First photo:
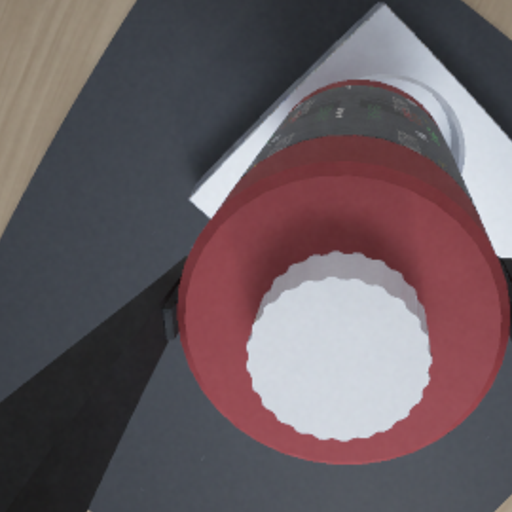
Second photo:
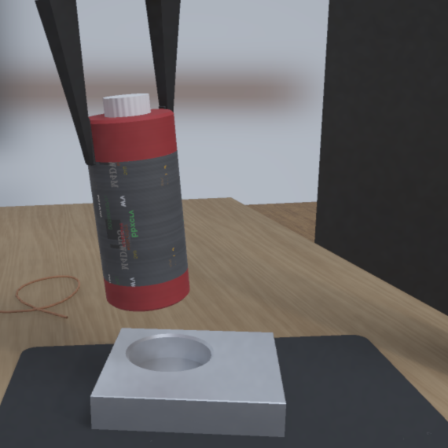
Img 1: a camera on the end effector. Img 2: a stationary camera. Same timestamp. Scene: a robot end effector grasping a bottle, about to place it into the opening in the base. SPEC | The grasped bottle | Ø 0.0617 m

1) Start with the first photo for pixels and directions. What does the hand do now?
Swing the bottle's back end 6.1° to the right, pivoting on its leading end. Move the bottle 14.6 mm to the right and 6.8 mm toward the bottom of the picture. Then slide it straight in.
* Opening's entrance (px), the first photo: (385, 155)
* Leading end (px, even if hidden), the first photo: (359, 166)
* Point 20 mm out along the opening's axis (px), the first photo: (391, 166)
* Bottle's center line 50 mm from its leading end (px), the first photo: (355, 206)
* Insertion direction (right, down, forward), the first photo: [-0.06, -0.41, 0.91]
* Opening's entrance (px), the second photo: (169, 351)
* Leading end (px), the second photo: (148, 294)
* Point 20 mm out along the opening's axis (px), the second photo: (169, 327)
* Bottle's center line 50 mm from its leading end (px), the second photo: (141, 230)
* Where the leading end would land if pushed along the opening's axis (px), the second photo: (149, 354)
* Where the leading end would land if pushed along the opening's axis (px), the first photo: (349, 139)
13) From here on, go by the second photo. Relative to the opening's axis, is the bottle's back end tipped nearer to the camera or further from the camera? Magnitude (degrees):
Nearer, 3.2°
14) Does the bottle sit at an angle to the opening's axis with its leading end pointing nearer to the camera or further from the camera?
Further
